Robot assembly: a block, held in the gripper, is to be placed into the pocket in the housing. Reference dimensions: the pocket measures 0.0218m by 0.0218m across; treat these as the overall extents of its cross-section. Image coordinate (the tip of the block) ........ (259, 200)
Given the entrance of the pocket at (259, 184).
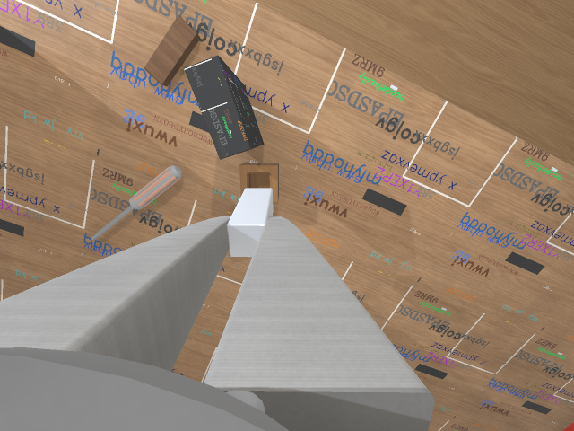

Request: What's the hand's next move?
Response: Tilt the block's tail end 6° up in the image, pivoting on its tip. Move the block 8 mm left. Then push it straight in.
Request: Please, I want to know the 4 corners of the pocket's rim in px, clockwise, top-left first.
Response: (248, 173), (269, 174), (269, 194), (249, 194)
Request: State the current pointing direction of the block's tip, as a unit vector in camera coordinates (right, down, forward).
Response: [0.00, -0.43, 0.90]
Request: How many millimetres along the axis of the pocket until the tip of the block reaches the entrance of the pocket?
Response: Hard to tell when looking along the axis: about 55 to 81 mm. A look from the side would settle it.
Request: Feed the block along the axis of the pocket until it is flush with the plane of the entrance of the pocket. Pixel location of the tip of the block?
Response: (266, 184)
